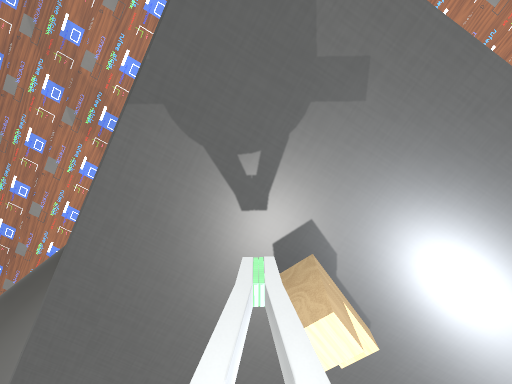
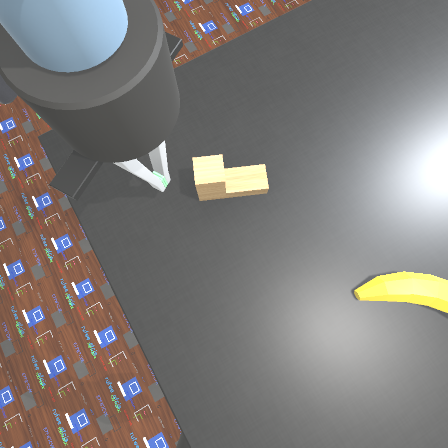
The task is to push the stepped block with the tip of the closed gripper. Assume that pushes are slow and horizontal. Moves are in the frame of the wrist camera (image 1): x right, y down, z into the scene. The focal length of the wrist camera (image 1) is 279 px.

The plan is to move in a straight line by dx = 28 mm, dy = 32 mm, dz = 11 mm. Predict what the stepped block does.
It slides along with almost no turn.

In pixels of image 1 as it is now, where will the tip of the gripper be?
[314, 325]
